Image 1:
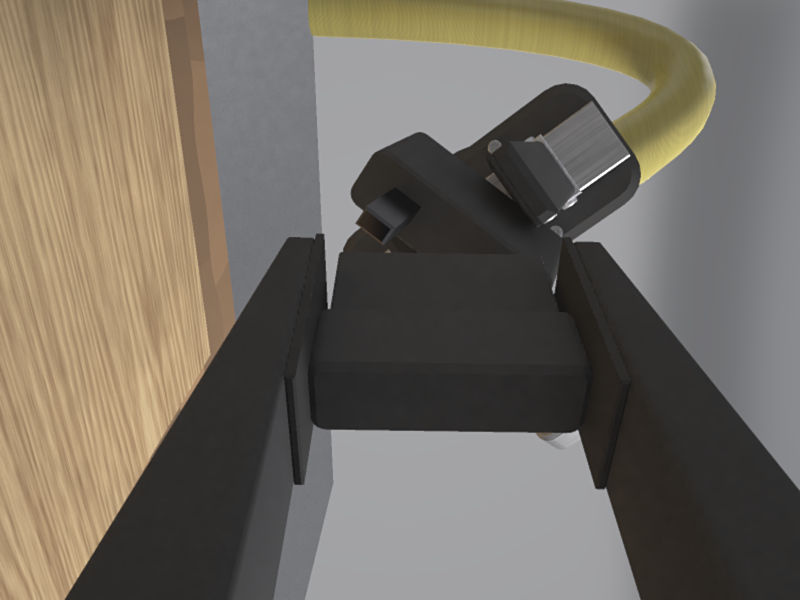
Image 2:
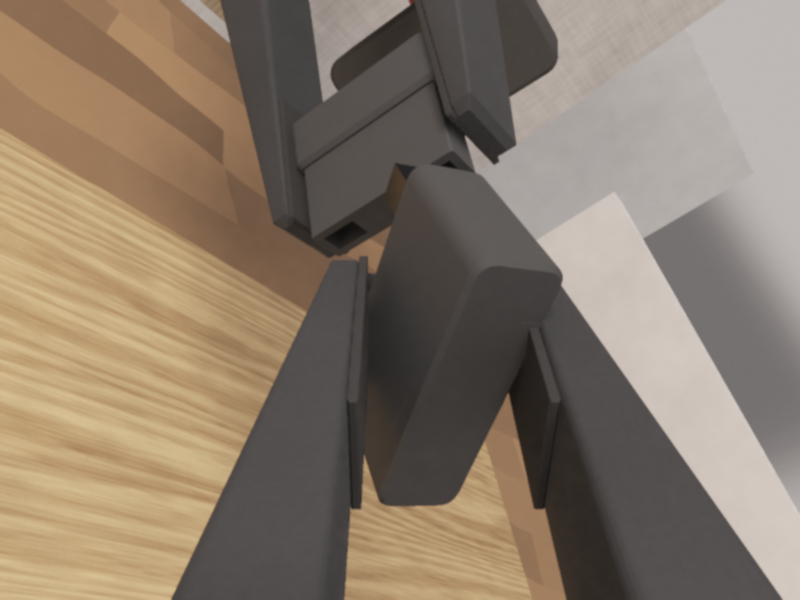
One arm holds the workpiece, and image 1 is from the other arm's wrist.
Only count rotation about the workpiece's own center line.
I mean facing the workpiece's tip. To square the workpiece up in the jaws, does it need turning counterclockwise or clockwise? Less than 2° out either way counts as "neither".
clockwise

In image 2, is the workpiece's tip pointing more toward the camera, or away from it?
away

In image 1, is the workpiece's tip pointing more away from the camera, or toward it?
toward
